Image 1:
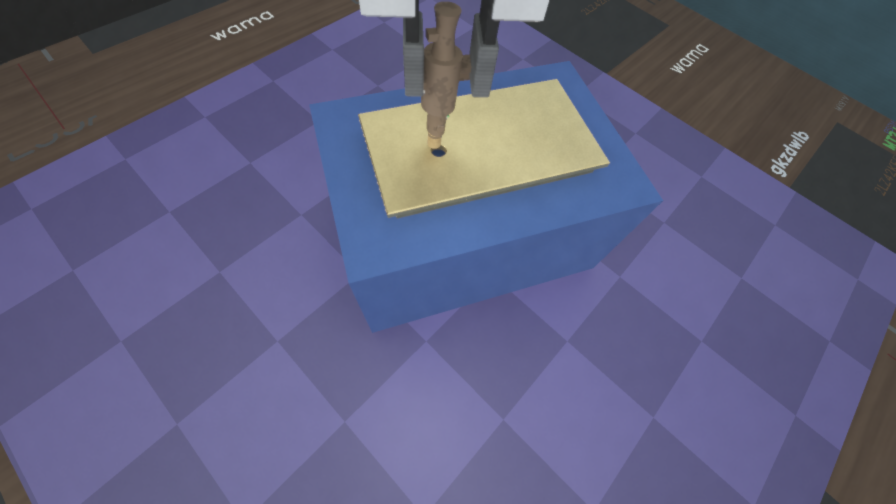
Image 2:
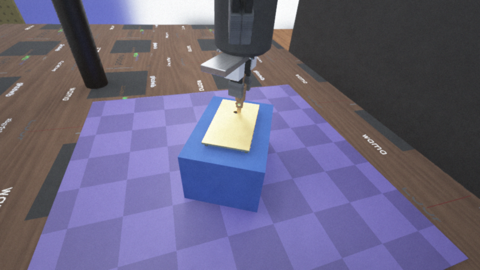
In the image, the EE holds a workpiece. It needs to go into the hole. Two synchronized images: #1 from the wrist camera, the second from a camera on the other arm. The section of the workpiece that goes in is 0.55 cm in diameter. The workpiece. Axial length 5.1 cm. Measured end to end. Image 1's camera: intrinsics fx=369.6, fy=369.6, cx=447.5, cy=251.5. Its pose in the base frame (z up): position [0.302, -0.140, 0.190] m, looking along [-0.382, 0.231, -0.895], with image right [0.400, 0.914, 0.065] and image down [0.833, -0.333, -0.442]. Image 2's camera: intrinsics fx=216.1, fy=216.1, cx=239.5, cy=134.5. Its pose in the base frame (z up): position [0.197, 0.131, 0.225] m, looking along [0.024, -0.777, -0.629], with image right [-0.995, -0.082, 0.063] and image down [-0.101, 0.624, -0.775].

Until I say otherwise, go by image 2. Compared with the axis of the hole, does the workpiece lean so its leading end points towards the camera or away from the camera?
away
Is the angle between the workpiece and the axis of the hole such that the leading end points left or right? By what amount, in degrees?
left, 1.1°
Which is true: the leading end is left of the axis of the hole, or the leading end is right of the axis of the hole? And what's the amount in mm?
right, 3.7 mm
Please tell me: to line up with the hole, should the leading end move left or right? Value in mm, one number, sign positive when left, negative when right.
3.7
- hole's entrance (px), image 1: (438, 150)
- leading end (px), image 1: (434, 143)
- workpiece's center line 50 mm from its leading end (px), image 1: (447, 12)
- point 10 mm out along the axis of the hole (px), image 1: (439, 132)
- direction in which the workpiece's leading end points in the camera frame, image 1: [-0.11, 0.48, 0.87]
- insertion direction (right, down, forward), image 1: [-0.07, 0.44, 0.89]
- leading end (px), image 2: (238, 111)
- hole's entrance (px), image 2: (235, 112)
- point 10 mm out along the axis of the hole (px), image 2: (236, 105)
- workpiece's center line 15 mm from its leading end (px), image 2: (239, 101)
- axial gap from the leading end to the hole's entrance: 0.3 mm
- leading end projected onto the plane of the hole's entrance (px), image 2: (238, 112)
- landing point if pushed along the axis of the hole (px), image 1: (433, 144)
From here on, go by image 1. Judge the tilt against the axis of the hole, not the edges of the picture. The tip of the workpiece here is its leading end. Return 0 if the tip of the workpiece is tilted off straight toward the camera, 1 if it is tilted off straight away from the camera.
0
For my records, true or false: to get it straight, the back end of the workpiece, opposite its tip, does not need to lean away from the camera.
True
